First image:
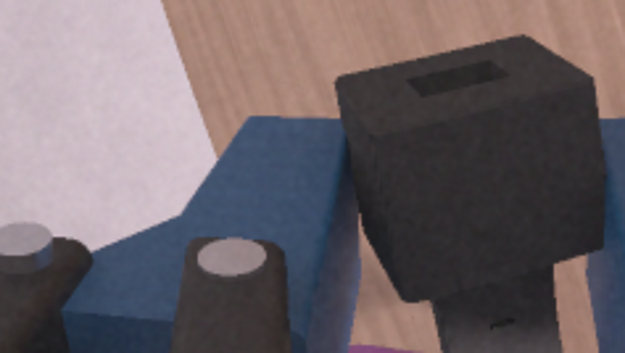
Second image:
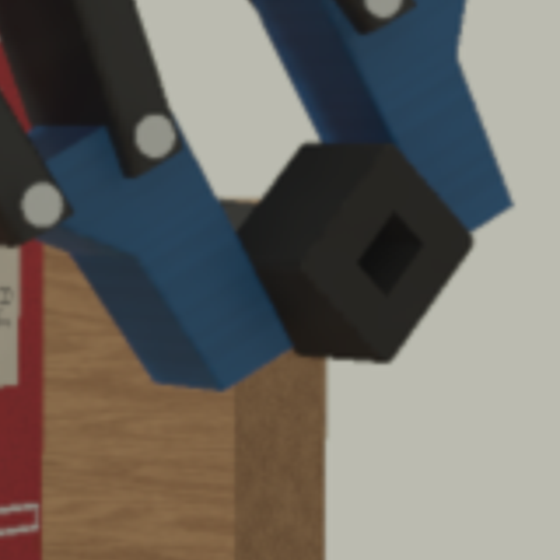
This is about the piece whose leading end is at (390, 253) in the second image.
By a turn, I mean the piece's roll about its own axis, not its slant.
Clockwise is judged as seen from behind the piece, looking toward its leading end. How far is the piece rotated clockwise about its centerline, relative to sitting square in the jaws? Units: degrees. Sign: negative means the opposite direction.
18
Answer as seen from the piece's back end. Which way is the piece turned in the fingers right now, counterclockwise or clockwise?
Clockwise
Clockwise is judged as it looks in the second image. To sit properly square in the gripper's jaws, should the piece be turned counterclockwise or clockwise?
Clockwise
